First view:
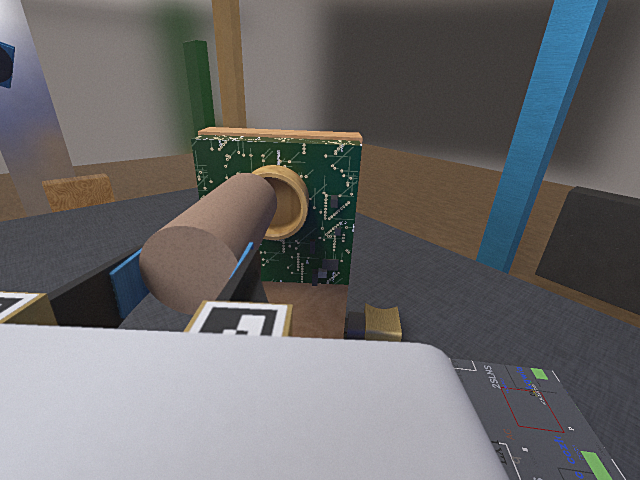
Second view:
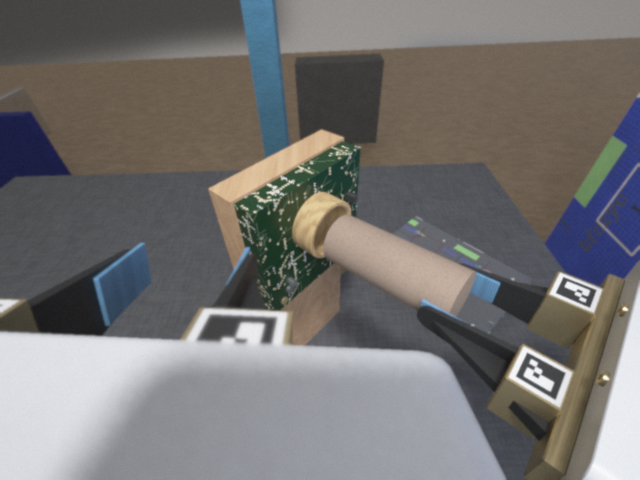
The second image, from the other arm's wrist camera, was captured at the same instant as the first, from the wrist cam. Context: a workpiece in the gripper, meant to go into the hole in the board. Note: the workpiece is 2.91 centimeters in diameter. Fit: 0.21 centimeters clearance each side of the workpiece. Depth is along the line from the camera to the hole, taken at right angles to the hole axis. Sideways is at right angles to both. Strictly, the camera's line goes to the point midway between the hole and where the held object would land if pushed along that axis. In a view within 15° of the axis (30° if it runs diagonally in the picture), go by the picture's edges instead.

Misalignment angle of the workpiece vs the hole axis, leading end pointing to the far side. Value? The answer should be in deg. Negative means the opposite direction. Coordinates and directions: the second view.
3

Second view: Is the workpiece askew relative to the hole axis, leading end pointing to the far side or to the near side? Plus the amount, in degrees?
3 degrees to the far side

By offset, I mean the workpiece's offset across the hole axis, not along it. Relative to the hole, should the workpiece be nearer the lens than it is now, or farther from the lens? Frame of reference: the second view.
Farther

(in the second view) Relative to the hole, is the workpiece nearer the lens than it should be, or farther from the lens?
Nearer

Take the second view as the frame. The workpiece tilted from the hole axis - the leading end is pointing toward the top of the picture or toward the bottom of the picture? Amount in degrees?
2 degrees down

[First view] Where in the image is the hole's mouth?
(271, 208)

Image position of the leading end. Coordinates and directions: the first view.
(248, 201)

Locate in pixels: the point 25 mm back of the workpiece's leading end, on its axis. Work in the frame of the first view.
(235, 217)

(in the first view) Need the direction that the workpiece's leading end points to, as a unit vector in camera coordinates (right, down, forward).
[0.03, -0.38, 0.92]

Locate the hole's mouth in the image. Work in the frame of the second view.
(332, 230)

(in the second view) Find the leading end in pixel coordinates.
(339, 237)

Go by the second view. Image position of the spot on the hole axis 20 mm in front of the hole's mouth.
(357, 244)

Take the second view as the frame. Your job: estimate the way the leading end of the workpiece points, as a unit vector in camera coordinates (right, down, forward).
[-0.73, -0.40, 0.56]

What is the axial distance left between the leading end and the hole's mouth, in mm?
13.5

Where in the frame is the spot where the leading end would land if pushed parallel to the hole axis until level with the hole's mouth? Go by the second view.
(322, 227)

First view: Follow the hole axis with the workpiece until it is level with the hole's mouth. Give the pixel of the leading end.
(254, 193)

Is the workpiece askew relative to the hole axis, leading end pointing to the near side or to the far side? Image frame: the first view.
Far side

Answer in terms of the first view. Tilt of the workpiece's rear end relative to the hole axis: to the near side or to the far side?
Near side
